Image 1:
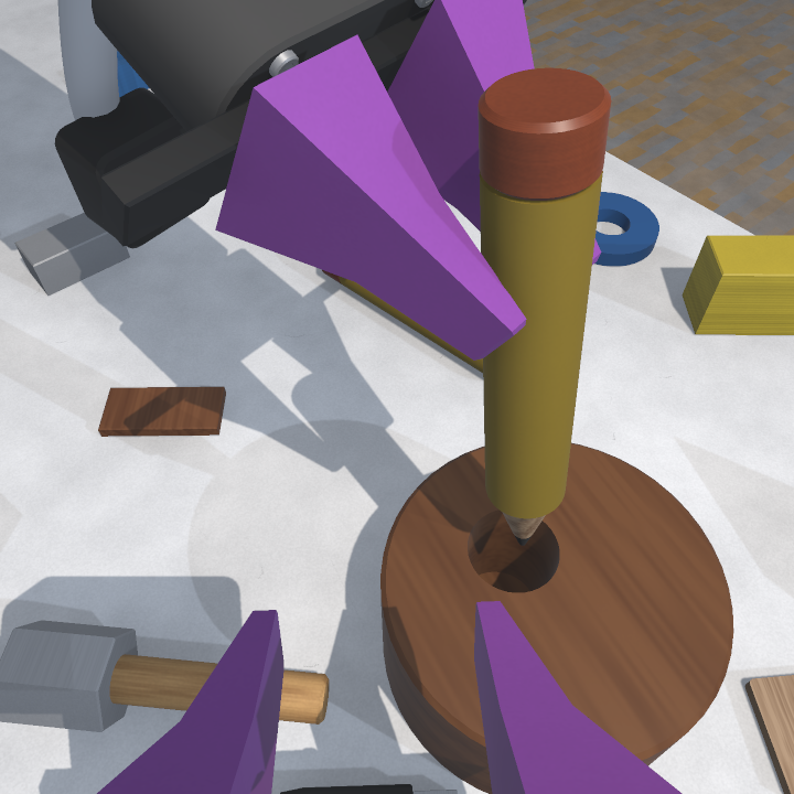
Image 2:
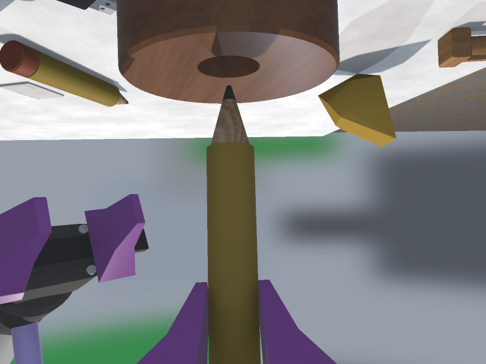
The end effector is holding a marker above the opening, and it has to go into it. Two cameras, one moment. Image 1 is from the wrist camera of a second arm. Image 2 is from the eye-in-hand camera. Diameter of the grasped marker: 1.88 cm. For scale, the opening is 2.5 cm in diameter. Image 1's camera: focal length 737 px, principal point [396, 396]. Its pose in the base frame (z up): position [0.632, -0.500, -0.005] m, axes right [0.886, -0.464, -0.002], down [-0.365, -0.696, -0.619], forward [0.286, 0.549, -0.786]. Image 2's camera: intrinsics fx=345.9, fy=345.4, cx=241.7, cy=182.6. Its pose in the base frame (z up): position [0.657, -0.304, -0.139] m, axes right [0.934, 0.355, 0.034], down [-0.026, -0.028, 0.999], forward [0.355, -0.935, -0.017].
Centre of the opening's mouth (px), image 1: [513, 549]
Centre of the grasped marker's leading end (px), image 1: [522, 542]
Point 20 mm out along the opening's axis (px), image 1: [523, 512]
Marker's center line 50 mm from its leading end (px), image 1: [528, 418]
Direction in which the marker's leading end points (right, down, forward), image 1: [0.10, 0.67, 0.73]
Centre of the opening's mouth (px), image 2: [228, 67]
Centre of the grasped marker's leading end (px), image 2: [228, 86]
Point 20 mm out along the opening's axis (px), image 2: [230, 117]
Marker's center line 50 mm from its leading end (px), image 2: [231, 210]
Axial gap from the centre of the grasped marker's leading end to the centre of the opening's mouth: 7 mm
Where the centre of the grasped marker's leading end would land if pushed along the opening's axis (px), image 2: [228, 69]
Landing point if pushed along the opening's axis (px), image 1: [519, 554]
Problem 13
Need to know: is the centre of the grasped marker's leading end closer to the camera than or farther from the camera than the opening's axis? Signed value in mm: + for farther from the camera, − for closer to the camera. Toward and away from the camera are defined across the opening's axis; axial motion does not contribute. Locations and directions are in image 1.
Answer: -1
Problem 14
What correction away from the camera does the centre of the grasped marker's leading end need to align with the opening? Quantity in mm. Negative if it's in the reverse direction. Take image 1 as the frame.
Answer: 1
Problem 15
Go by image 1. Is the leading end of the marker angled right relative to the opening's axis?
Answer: Yes
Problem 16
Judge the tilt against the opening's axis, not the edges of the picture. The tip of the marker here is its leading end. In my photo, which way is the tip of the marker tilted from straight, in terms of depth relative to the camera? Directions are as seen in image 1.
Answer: Toward the camera
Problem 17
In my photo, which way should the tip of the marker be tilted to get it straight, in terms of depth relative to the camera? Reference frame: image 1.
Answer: Away from the camera
